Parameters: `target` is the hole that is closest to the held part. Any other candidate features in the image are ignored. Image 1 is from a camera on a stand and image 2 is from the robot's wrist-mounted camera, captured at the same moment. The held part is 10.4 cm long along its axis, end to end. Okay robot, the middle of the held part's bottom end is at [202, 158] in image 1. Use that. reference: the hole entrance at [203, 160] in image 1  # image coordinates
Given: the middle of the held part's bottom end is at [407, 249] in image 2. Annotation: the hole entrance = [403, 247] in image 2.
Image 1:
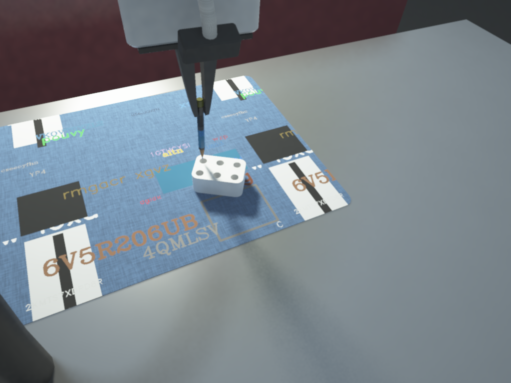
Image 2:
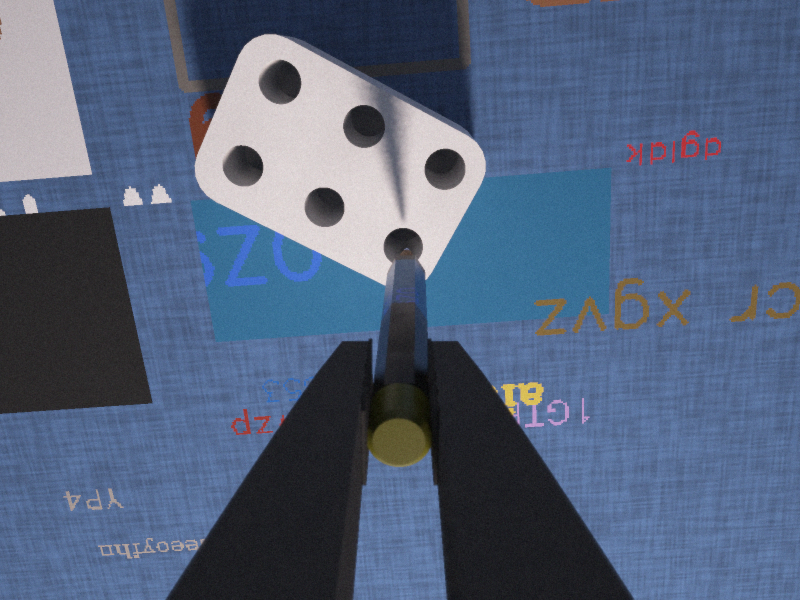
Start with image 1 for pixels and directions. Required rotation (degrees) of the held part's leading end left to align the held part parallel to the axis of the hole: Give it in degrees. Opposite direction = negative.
-1
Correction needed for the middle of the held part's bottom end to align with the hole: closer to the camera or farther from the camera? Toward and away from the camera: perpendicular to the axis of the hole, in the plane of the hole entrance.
Farther
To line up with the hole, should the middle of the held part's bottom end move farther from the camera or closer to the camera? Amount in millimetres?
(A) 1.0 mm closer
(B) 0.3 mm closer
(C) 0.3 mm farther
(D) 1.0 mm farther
D
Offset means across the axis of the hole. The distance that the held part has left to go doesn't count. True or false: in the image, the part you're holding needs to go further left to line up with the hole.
False
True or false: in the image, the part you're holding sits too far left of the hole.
True
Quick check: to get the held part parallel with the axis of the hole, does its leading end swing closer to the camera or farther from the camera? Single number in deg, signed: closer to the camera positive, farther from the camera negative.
-1
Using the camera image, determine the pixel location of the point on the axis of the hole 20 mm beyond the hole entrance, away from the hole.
[202, 150]
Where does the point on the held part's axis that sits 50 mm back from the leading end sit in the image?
[201, 132]
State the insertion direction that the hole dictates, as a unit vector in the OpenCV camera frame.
[-0.06, 0.66, 0.75]
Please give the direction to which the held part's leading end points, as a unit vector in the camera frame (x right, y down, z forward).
[-0.07, 0.67, 0.74]
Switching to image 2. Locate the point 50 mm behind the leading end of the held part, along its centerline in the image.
[404, 311]
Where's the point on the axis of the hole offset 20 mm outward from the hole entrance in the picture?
[402, 266]
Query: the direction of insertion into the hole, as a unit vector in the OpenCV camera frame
[0.01, -0.33, 0.94]
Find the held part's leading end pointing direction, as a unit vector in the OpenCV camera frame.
[0.02, -0.34, 0.94]
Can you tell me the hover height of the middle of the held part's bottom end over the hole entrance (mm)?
5.2 mm
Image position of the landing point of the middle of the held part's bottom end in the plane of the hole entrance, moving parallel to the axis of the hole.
[407, 244]
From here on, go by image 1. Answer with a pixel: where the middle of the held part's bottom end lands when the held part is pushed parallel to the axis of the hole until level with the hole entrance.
[202, 161]
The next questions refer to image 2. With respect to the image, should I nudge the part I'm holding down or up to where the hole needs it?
down
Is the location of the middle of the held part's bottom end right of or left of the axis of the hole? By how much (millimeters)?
Right, 1.1 mm
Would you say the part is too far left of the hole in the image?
No
